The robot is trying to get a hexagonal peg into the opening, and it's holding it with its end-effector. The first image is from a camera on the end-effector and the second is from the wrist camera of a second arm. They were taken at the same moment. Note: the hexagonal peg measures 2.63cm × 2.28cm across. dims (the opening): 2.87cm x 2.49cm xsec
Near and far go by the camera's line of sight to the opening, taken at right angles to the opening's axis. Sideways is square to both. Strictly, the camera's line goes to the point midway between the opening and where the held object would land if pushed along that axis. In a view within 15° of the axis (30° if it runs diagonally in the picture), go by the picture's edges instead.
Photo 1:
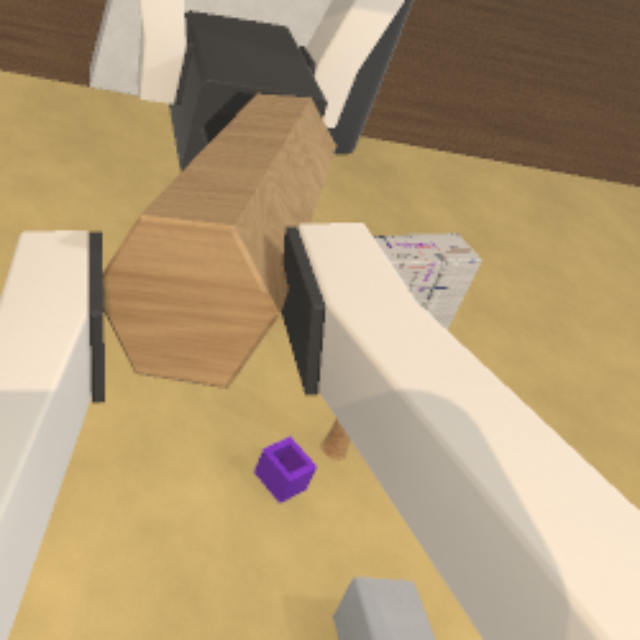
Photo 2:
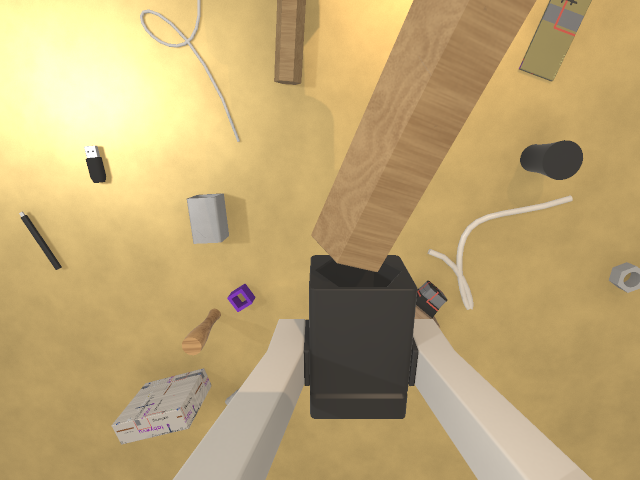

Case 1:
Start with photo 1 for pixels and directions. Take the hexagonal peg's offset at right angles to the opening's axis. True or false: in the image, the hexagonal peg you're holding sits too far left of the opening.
False

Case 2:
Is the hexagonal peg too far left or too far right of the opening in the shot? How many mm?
Right, 6.8 mm

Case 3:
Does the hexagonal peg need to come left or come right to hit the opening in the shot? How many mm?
Left, 6.8 mm

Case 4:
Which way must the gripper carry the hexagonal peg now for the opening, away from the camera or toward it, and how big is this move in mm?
Away from the camera, 3.3 mm.

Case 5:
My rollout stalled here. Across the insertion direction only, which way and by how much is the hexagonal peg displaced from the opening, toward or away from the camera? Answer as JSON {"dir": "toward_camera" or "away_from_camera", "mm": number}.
{"dir": "toward_camera", "mm": 3.3}

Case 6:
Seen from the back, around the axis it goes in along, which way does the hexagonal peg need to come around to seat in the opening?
Clockwise

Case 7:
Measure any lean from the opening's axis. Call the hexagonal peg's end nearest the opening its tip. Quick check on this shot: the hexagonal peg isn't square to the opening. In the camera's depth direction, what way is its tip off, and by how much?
Away from the camera, 22°

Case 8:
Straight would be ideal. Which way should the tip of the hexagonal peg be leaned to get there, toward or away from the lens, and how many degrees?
Toward the lens, 22°

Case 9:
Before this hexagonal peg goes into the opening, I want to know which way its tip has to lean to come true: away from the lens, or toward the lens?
Toward the lens

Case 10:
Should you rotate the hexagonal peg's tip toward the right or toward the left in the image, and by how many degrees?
Toward the left, 11°

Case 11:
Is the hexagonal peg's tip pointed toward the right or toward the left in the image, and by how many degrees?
Toward the right, 11°

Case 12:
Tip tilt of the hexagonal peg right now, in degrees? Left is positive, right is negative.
-11°
